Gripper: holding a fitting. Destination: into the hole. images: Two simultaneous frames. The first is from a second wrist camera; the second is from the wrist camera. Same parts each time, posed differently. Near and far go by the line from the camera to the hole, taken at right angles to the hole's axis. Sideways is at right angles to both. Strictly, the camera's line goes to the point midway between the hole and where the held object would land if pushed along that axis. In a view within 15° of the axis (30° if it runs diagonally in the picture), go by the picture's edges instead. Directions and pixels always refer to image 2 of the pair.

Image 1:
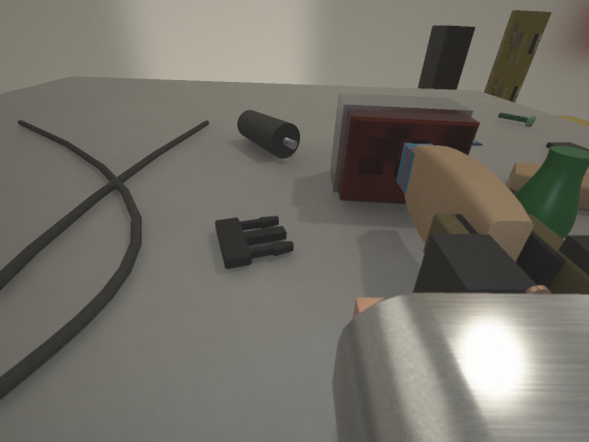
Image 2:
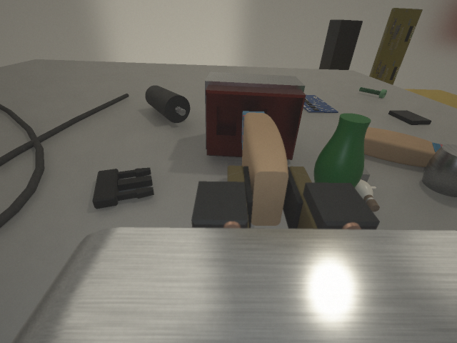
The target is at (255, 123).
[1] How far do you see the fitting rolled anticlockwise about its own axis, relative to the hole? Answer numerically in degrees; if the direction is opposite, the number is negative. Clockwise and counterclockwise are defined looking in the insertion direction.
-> 1.5

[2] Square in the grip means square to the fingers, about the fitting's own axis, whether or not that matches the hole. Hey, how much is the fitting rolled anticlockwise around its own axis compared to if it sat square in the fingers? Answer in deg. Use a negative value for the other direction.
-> 0.0

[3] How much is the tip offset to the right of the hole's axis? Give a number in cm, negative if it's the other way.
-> -0.30

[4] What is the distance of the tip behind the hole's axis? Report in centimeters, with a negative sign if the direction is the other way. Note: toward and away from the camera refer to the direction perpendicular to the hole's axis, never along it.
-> -0.44

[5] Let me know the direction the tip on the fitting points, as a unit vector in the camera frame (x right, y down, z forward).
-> [0.00, -0.54, 0.84]

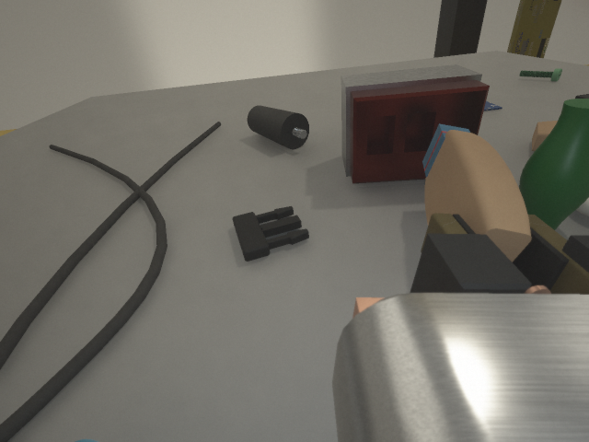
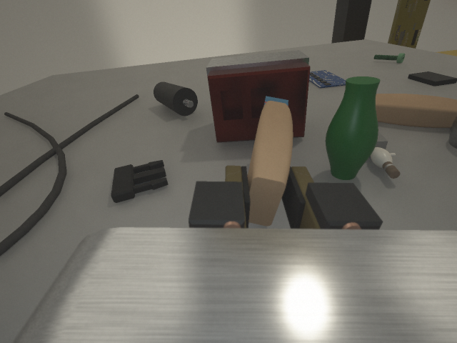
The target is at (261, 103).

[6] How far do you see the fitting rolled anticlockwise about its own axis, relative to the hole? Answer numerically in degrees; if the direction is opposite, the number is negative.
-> -12.5

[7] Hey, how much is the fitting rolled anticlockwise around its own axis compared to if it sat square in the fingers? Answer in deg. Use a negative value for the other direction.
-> -5.3

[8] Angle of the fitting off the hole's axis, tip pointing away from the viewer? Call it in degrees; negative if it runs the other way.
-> -3.6

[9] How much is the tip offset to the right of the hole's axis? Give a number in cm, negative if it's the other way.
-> 0.70

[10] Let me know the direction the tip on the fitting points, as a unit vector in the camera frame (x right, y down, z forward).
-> [0.19, -0.65, 0.74]

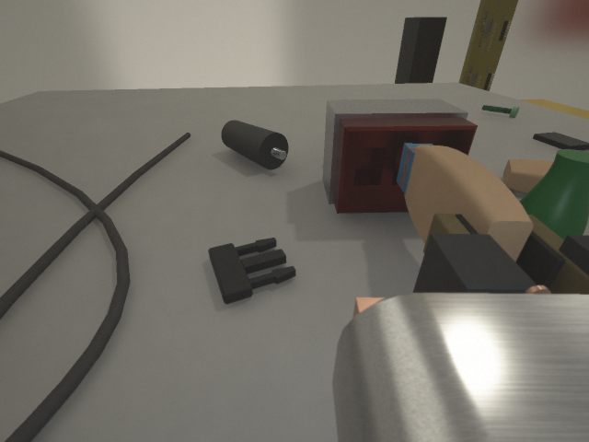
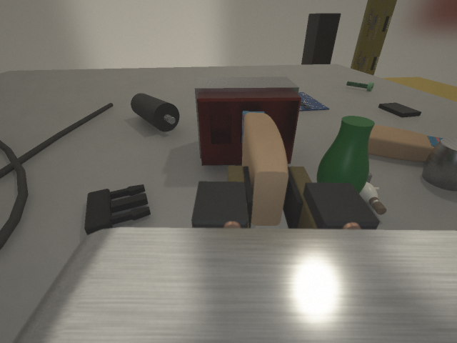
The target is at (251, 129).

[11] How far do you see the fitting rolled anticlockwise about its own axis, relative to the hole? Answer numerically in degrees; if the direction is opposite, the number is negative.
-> -0.8

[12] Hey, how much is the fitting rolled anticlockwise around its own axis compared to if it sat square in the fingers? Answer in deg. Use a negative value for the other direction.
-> 0.0

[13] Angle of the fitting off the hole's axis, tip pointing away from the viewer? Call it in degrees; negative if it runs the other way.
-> 1.2

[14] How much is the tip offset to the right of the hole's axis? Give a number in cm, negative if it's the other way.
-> 0.15

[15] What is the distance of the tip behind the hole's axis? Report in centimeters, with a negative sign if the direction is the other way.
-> -0.48

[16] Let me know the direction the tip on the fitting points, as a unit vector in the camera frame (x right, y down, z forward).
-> [0.00, -0.54, 0.84]

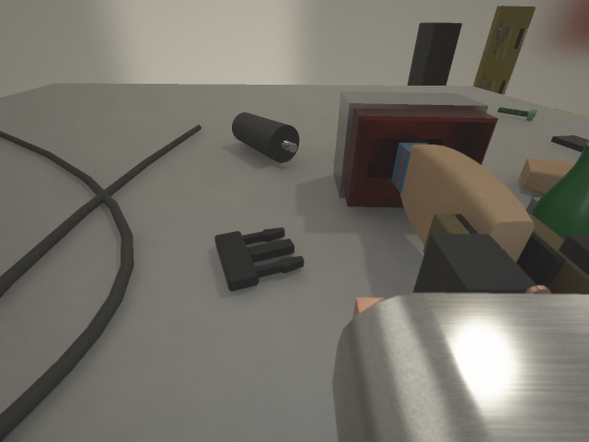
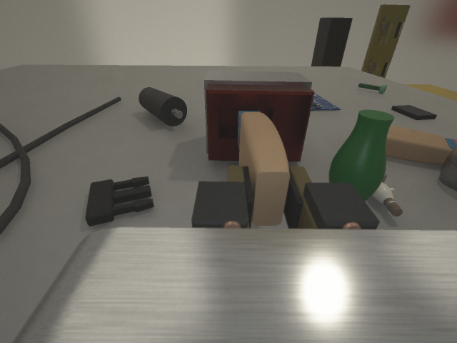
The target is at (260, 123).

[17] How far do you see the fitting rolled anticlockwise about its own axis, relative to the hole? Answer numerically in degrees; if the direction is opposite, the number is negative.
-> 0.3

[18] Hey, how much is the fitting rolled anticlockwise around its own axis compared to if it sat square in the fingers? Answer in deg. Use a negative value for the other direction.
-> 0.0

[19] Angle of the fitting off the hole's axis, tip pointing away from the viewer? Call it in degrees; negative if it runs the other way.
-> -1.1

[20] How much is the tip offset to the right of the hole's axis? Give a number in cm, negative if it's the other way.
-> -0.97

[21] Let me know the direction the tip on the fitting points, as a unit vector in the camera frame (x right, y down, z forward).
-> [-0.04, -0.54, 0.84]

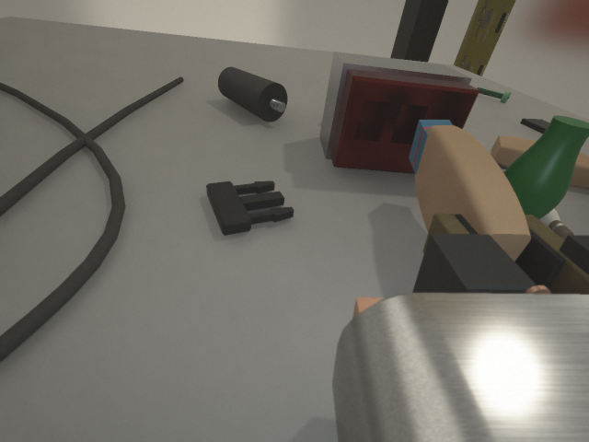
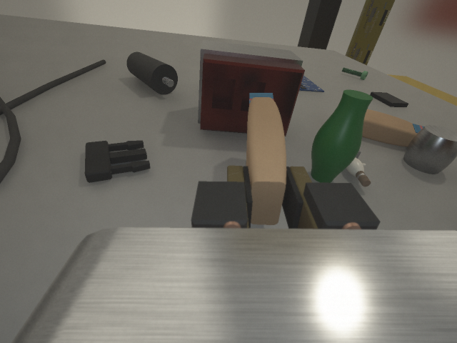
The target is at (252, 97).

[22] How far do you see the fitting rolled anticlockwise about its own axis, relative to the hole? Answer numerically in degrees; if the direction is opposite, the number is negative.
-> 7.7

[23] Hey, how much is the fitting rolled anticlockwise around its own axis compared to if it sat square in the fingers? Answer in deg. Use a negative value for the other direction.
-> 2.1

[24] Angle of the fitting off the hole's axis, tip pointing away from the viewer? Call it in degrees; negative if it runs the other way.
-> -3.3

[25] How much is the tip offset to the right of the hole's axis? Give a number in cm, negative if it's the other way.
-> 0.24

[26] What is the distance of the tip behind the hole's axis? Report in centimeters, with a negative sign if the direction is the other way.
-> -0.04

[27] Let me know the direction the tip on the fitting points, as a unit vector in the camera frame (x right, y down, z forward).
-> [0.06, -0.69, 0.72]
